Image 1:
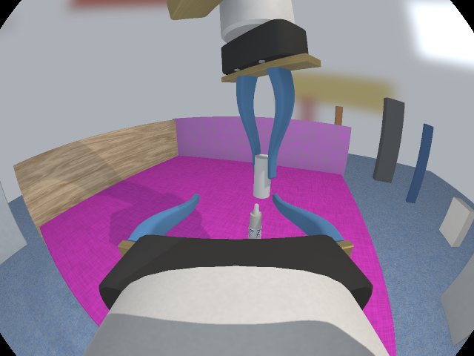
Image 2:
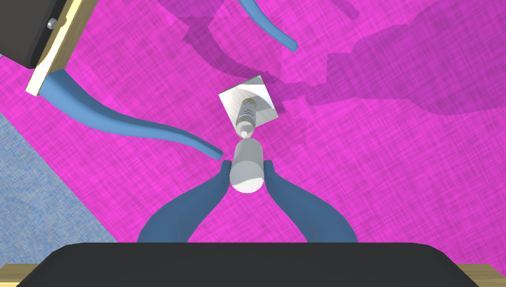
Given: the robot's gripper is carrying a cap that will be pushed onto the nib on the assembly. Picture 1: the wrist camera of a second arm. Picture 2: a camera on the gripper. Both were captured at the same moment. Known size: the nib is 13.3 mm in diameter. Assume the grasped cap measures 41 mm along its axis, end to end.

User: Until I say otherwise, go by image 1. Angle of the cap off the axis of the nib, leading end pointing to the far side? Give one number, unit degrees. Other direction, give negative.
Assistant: 0.0

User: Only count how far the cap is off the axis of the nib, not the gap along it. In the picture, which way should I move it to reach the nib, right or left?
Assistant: left

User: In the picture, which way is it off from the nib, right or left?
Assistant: right

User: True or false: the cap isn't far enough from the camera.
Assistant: False
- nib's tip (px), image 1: [256, 204]
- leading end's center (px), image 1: [261, 194]
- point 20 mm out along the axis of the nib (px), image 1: [257, 186]
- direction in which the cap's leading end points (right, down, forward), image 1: [0.00, 0.92, 0.39]
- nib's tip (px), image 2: [244, 134]
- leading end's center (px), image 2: [249, 150]
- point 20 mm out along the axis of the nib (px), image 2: [242, 143]
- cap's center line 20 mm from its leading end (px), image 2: [248, 162]
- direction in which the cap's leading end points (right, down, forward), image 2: [0.03, -0.27, 0.96]
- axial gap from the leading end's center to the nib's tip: 7.2 mm
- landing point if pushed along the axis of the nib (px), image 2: [249, 147]
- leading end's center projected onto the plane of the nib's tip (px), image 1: [260, 200]
